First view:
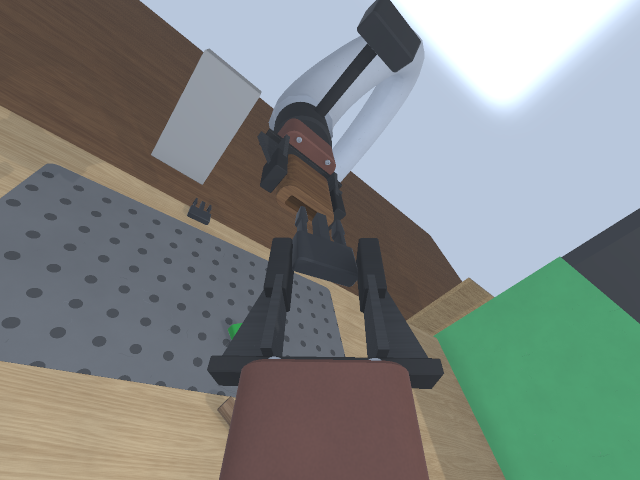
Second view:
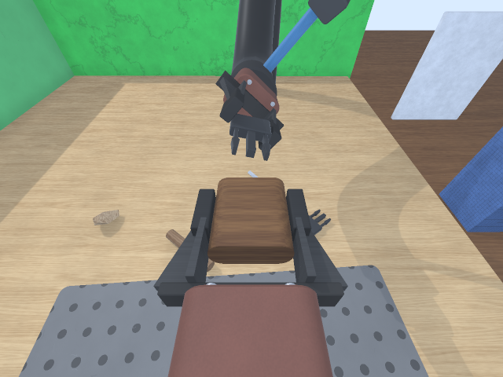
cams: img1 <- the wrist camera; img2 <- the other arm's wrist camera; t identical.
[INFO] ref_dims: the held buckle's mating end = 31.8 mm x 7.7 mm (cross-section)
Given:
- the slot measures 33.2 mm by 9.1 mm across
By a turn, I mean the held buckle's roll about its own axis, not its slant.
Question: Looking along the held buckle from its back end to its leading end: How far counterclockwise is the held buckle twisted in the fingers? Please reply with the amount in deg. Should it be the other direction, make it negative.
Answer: -27.7
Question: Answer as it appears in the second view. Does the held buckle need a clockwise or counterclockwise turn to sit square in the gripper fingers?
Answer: clockwise
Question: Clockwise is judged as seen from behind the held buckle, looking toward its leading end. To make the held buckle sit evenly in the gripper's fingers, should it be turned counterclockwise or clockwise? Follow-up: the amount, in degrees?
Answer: counterclockwise, 27.7°
